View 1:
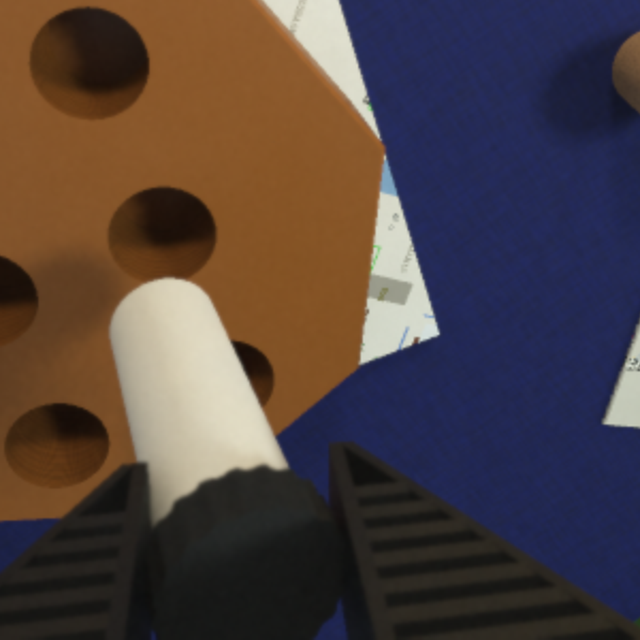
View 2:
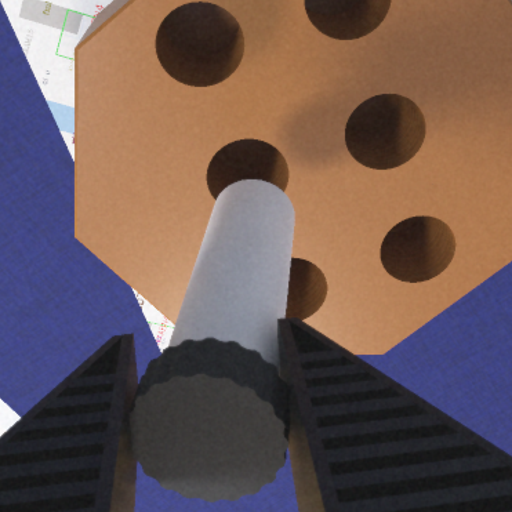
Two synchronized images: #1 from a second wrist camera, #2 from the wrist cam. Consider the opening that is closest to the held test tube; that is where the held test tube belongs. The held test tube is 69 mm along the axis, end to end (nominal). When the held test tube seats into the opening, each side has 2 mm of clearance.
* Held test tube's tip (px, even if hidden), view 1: (162, 323)
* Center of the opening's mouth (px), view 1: (162, 236)
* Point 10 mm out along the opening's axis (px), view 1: (162, 255)
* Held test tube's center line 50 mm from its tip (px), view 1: (220, 492)
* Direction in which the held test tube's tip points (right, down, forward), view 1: [-0.34, -0.29, 0.89]
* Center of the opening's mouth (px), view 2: (247, 176)
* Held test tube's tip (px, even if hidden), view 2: (254, 214)
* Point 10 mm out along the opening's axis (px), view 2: (249, 192)
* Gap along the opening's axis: 30.3 mm
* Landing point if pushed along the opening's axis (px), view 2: (248, 161)
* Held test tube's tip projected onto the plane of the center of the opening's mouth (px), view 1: (163, 256)

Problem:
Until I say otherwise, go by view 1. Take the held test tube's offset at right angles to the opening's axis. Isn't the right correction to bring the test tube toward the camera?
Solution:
Yes

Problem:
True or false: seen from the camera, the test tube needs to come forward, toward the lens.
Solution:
True

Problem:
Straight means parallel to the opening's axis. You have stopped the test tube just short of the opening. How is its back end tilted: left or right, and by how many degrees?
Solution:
Right, 10°

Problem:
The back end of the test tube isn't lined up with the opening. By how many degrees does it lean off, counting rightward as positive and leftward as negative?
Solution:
+10°
